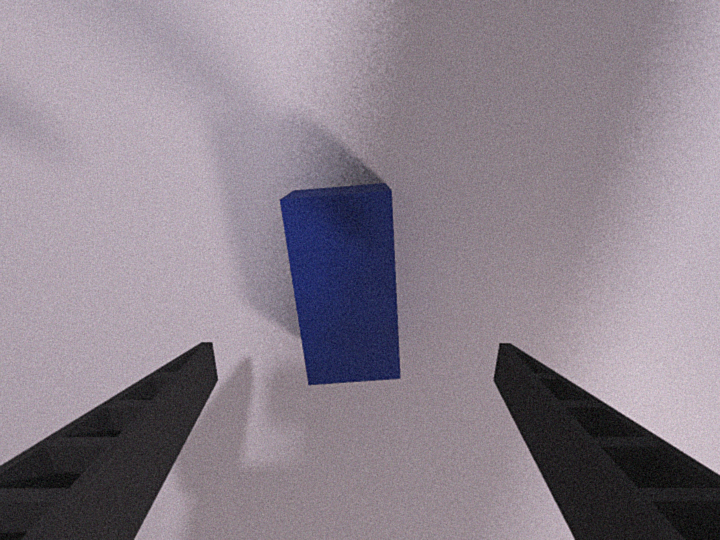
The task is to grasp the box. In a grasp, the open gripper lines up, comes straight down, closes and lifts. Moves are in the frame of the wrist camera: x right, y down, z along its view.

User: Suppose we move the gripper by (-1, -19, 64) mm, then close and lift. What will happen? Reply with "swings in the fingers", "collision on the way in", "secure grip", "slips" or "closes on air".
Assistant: secure grip
